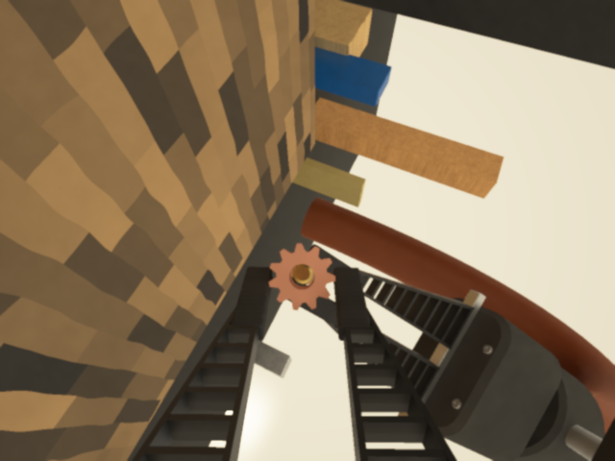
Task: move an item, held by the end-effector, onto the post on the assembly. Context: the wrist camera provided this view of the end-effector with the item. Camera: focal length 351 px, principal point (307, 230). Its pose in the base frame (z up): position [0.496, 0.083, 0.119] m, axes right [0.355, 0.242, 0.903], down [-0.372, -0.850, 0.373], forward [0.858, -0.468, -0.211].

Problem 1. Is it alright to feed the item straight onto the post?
Yes. It's lined up and straight, so push it straight on.
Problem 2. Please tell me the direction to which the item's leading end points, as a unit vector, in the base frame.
[0.83, -0.54, -0.17]
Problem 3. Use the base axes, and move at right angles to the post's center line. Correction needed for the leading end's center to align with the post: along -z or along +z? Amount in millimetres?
-z, 0.3 mm
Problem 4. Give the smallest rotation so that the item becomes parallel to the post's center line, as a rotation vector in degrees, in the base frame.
[0, 0, 0]
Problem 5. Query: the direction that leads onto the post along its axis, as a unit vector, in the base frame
[0.83, -0.54, -0.17]
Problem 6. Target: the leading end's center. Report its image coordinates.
(302, 274)
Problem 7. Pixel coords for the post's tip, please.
(302, 273)
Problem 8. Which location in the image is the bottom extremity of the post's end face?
(302, 280)
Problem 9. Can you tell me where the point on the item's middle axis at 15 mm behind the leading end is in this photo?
(302, 276)
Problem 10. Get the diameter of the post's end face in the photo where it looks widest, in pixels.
14 px
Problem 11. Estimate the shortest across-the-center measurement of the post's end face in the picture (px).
14 px
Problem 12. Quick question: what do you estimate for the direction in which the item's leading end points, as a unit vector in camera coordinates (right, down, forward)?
[0.01, 0.09, 1.00]
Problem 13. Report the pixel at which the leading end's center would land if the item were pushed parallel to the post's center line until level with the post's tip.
(303, 274)
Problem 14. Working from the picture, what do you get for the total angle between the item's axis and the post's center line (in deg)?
0°
